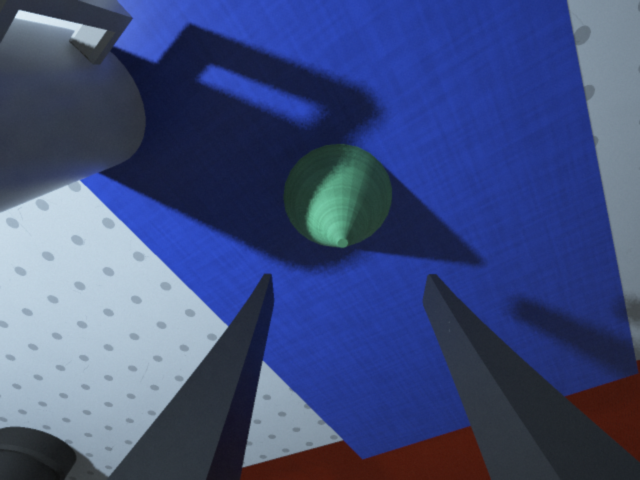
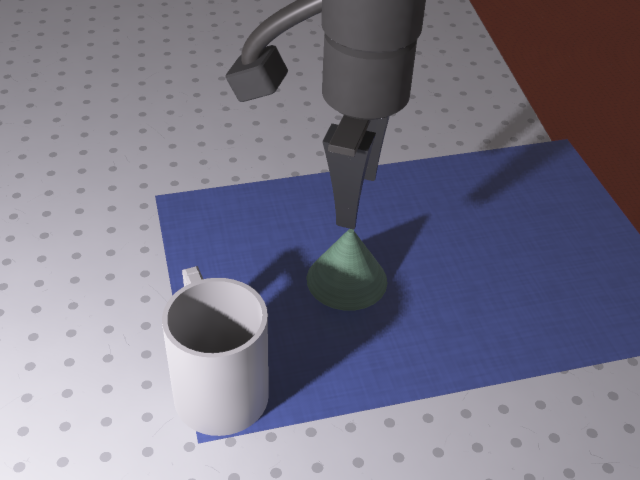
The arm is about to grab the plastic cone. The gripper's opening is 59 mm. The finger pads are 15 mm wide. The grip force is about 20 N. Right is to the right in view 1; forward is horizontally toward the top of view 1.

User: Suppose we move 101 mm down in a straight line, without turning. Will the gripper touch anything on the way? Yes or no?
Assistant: Yes
